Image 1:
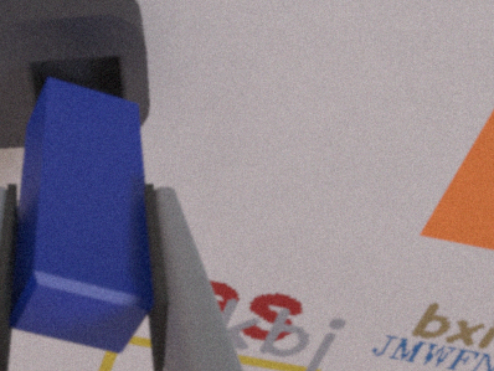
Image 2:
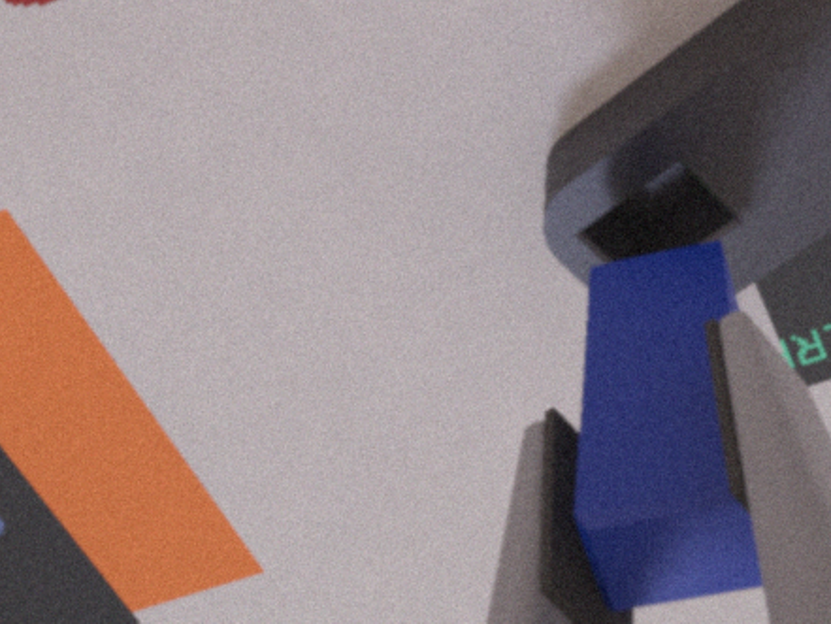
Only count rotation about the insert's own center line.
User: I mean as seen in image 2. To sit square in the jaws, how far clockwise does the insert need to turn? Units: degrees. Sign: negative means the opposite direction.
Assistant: -20
